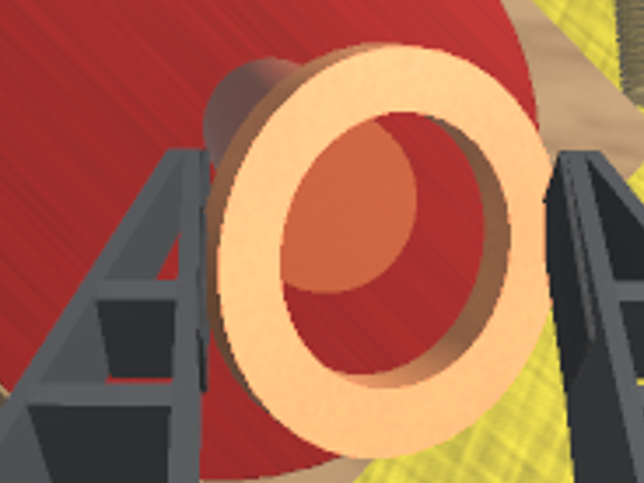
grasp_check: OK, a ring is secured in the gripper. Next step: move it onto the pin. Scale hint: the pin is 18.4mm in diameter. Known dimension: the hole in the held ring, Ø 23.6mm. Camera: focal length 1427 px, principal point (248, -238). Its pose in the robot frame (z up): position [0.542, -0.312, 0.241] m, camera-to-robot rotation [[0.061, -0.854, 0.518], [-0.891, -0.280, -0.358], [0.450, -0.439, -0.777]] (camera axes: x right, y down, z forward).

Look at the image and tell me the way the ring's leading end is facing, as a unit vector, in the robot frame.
[0.36, 0.03, -0.93]
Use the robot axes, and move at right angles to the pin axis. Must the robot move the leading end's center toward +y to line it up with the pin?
yes
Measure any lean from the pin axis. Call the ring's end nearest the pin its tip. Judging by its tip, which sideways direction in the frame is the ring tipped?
Left
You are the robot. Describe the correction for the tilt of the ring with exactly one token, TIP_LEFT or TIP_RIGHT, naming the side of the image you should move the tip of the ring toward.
TIP_RIGHT
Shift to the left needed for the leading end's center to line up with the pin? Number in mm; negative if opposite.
1
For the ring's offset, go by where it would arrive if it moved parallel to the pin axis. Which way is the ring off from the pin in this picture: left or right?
right
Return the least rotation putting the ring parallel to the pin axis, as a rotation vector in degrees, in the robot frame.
[-17, -5, -7]
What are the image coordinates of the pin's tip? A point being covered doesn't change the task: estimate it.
(328, 200)
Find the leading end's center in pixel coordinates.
(375, 238)
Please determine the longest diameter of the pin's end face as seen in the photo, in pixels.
184 px
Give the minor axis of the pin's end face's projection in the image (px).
176 px
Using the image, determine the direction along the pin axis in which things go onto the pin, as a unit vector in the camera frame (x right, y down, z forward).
[-0.11, 0.10, 0.99]
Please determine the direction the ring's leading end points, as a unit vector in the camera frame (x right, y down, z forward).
[-0.43, 0.09, 0.90]
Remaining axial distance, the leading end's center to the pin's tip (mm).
Hard to tell from nearly end-on: roughly 10 to 27 mm. A look from the side would help.
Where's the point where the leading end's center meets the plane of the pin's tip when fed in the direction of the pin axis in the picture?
(342, 199)
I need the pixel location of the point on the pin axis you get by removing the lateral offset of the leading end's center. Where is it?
(359, 239)
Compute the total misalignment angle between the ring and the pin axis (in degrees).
19°
